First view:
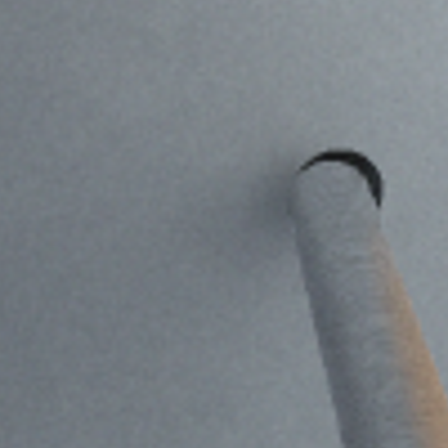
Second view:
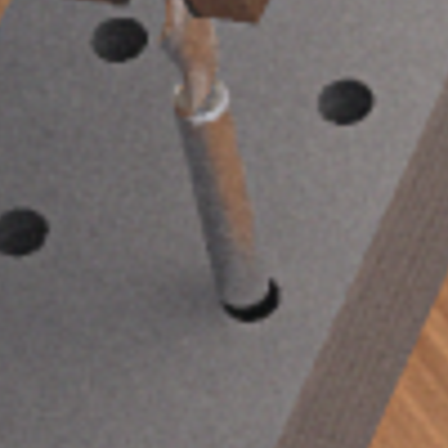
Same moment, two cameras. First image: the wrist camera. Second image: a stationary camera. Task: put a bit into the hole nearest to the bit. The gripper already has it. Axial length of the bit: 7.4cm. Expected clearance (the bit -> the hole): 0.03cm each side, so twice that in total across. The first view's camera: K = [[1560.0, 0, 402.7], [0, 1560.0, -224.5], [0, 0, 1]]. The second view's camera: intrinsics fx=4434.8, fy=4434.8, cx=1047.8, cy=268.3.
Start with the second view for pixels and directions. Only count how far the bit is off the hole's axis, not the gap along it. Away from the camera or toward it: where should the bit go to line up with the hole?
Toward it
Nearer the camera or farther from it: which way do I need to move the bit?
Nearer the camera.
